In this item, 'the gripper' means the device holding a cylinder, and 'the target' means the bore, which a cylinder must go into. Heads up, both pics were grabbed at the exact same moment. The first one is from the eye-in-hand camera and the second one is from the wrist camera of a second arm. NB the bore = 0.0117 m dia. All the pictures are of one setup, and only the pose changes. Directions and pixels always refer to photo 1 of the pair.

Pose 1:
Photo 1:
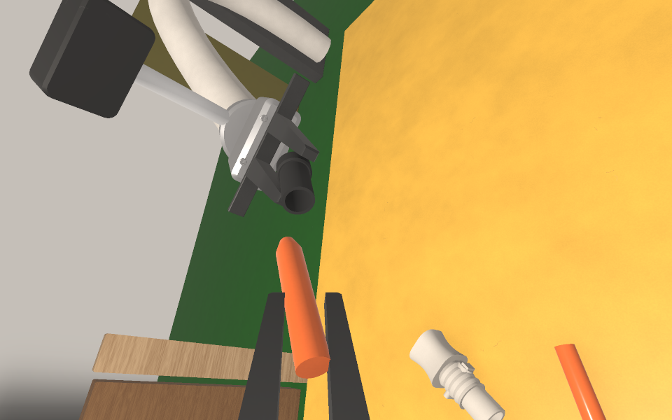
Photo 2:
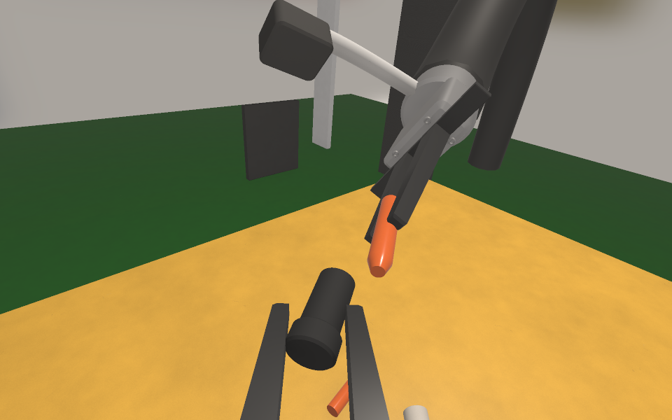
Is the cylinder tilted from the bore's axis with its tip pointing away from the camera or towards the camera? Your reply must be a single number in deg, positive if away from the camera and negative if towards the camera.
0
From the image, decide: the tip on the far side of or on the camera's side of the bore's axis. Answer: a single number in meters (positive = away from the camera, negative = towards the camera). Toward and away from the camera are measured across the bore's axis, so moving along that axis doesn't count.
+0.0124
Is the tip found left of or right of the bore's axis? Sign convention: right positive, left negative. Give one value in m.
-0.0069
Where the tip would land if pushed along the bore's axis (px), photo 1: (285, 225)
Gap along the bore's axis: 0.0118 m

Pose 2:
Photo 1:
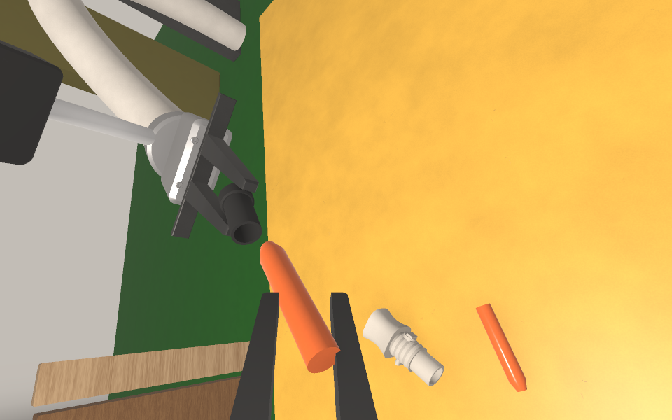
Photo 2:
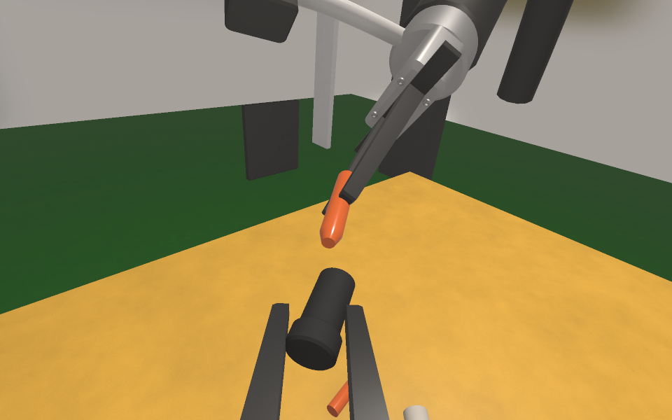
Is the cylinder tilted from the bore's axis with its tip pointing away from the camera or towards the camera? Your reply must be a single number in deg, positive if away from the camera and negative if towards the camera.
+5
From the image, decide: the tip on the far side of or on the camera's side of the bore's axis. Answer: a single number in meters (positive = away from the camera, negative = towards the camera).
-0.0072
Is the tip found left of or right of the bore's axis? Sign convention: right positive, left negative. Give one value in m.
+0.0068
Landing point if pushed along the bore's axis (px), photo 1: (257, 217)
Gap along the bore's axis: 0.0205 m

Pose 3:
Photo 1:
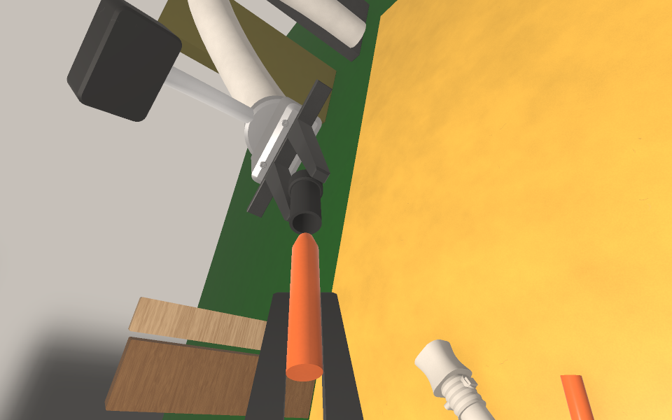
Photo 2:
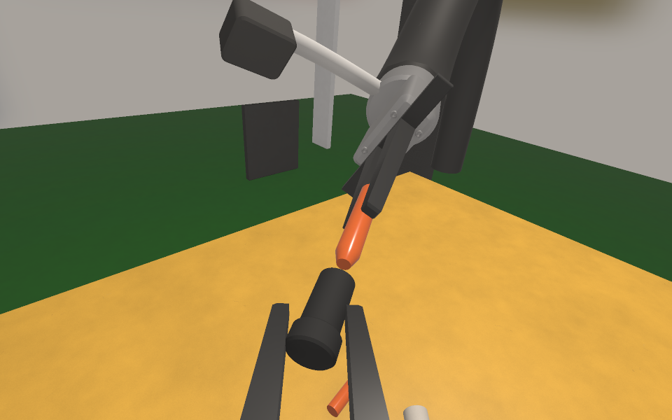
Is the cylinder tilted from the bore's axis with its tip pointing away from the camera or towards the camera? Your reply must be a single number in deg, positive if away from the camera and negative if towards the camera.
0
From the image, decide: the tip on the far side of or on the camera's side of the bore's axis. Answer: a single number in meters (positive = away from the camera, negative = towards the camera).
0.0000
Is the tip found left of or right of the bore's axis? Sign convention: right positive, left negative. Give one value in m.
0.0000
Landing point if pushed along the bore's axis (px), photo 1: (305, 223)
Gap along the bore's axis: 0.0096 m

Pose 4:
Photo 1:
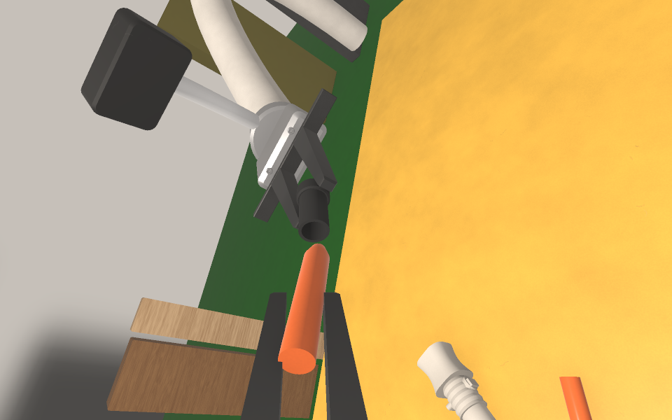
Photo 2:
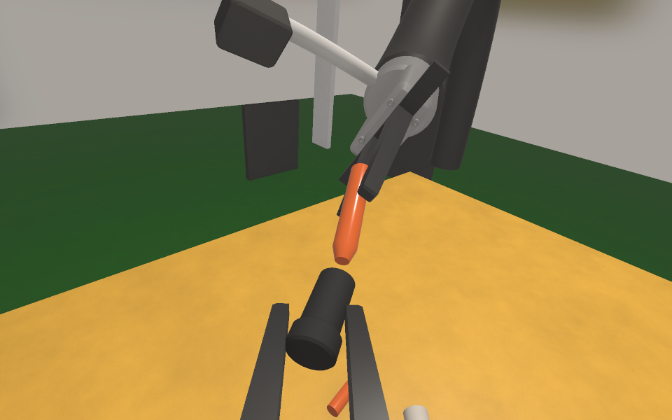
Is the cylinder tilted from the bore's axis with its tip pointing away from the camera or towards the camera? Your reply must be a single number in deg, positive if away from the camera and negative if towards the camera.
+12
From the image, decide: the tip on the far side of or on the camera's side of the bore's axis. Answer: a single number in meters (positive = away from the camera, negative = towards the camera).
-0.0005
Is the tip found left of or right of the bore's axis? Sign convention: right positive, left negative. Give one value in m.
+0.0017
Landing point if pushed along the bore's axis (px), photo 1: (317, 230)
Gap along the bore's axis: 0.0124 m

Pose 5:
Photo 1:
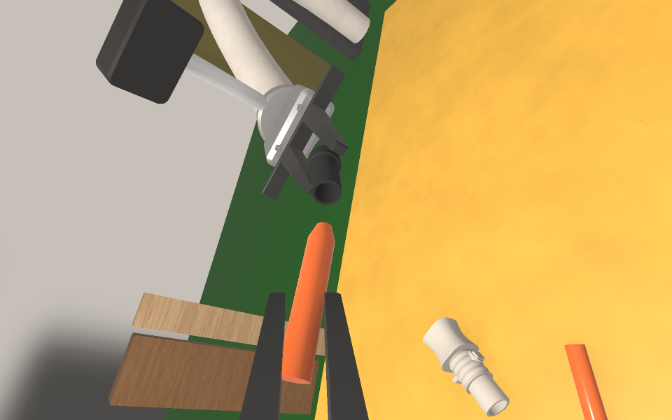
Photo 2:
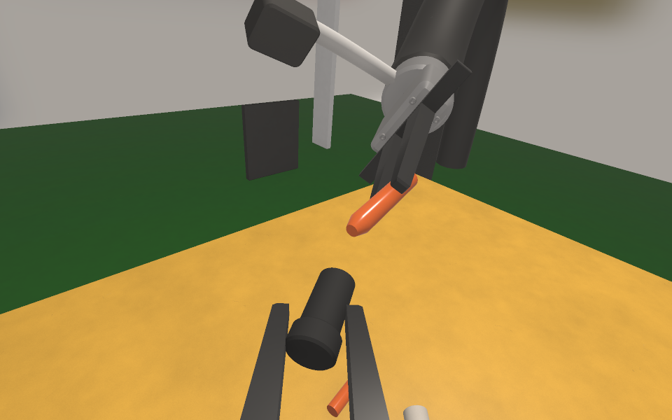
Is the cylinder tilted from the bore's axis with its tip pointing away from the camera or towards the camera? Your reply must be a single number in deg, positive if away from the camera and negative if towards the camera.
-15
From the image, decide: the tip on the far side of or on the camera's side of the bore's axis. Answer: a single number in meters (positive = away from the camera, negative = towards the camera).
-0.0031
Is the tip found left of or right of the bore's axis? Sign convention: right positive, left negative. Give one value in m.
-0.0021
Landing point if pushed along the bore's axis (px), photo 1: (321, 187)
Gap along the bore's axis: 0.0273 m
